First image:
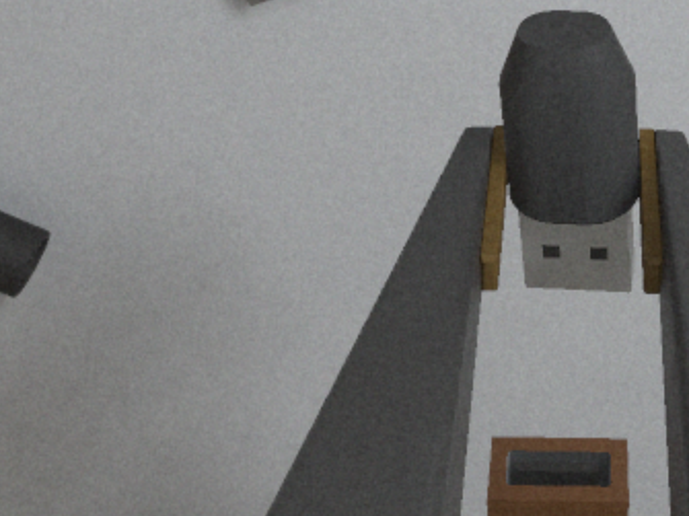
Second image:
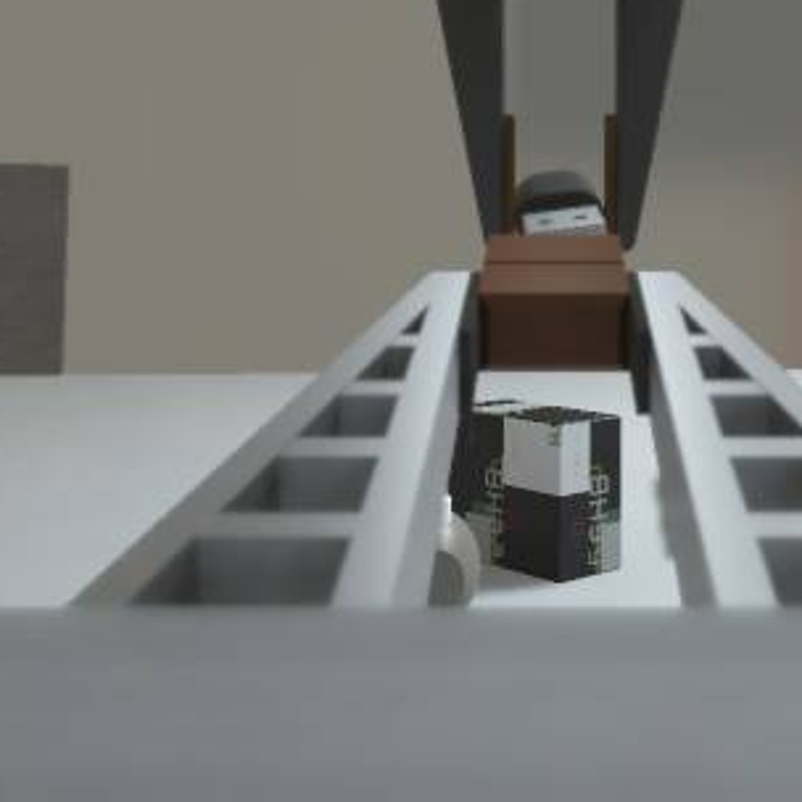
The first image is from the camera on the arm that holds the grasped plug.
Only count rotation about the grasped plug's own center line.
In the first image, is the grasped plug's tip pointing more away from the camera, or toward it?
away

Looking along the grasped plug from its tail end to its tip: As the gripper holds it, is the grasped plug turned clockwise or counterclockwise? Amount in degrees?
clockwise, 7°

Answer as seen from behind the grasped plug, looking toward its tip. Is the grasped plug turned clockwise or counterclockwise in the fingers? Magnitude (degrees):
clockwise, 7°

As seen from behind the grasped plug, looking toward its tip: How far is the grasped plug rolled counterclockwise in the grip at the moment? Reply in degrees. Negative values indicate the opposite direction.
-7
